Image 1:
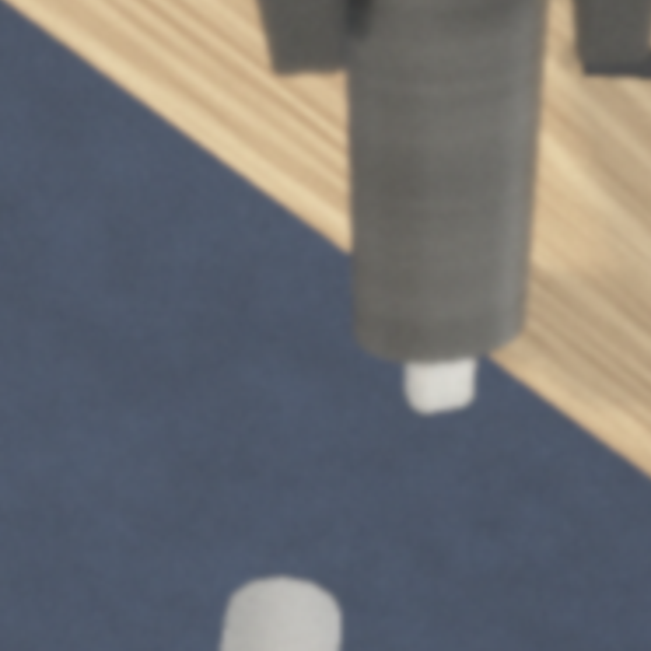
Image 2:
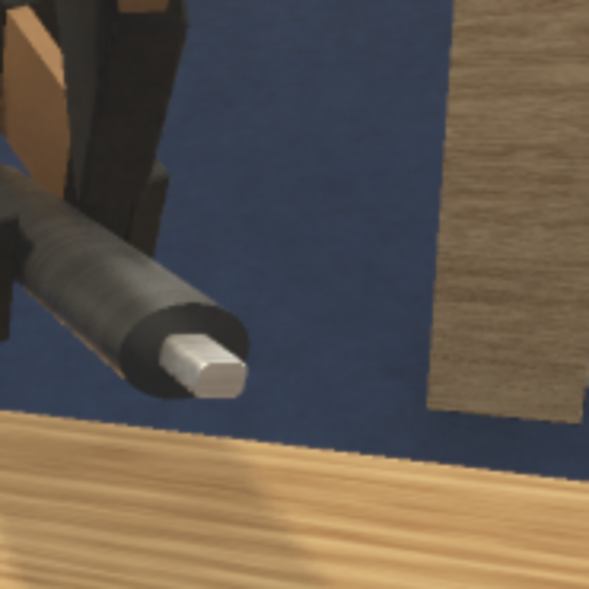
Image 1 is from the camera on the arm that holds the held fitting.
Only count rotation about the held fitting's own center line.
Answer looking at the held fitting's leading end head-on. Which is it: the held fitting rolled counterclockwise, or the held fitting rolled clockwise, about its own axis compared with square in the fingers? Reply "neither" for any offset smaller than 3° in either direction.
Clockwise
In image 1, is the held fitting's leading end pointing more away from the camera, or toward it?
Away
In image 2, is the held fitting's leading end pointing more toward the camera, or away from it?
Toward
